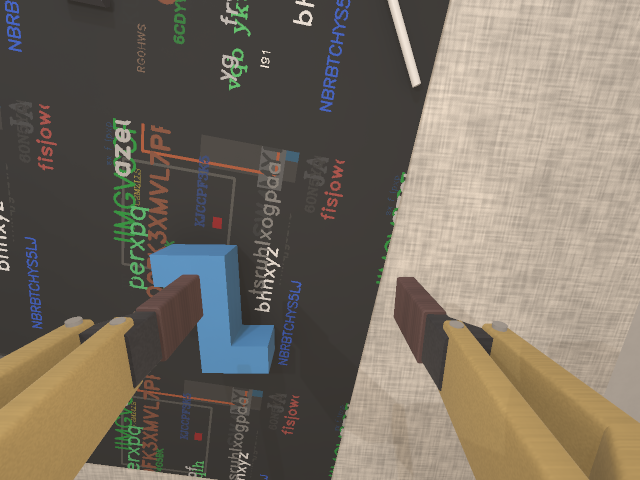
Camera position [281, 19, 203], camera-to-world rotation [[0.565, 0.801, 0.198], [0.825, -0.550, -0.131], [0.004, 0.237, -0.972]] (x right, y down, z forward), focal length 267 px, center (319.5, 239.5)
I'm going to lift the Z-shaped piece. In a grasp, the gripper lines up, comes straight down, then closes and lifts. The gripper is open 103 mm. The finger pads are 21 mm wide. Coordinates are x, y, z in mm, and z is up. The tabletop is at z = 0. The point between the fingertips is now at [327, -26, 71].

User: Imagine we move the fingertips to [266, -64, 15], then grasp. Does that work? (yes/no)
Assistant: no

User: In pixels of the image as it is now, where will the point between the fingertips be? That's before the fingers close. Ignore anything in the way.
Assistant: [212, 224]

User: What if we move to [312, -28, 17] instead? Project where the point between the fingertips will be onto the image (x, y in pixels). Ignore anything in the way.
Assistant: [289, 248]

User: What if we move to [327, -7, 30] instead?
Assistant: [325, 255]

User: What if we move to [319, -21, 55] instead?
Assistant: [299, 270]

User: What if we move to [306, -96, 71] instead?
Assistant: [173, 333]
